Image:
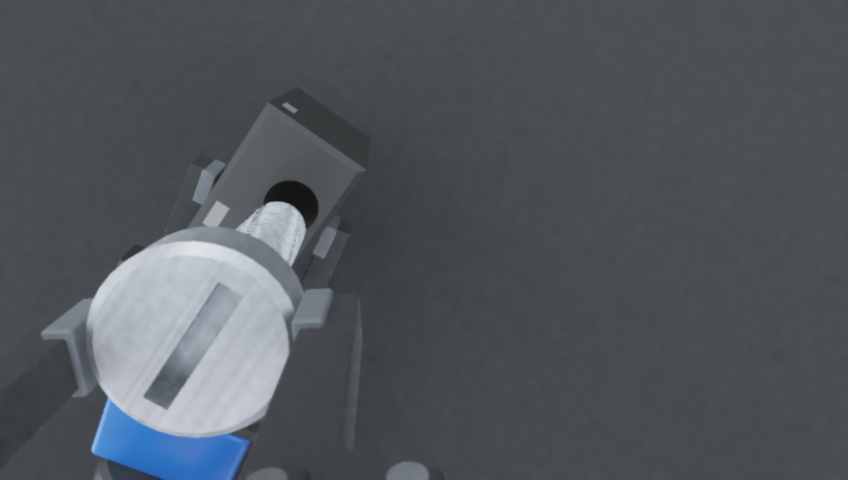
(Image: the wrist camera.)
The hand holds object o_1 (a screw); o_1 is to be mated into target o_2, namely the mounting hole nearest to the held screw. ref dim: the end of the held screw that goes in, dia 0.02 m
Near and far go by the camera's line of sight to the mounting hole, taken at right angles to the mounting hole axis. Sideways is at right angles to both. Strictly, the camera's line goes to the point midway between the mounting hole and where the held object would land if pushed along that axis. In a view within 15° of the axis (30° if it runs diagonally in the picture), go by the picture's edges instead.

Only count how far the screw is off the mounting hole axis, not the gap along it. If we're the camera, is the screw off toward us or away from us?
away from us

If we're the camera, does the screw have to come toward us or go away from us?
toward us

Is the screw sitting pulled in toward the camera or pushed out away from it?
Pushed out away from the camera, 7.4 mm.

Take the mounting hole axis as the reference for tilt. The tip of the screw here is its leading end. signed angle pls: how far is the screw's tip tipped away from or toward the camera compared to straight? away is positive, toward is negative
+7°

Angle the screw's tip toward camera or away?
toward
